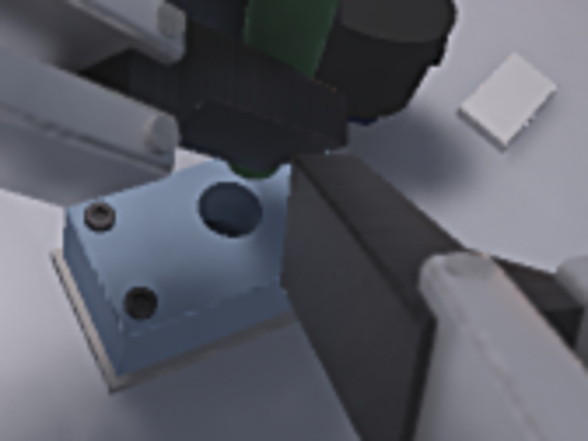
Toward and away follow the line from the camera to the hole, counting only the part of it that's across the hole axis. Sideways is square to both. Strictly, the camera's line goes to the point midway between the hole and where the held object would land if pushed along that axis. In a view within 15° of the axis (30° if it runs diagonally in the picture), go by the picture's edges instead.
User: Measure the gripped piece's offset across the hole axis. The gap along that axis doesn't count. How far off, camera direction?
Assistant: 7 mm too far from the camera.

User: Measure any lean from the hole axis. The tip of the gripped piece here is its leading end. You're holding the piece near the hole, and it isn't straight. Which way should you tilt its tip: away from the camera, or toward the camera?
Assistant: toward

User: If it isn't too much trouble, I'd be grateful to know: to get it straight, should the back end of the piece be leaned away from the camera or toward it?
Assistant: Away
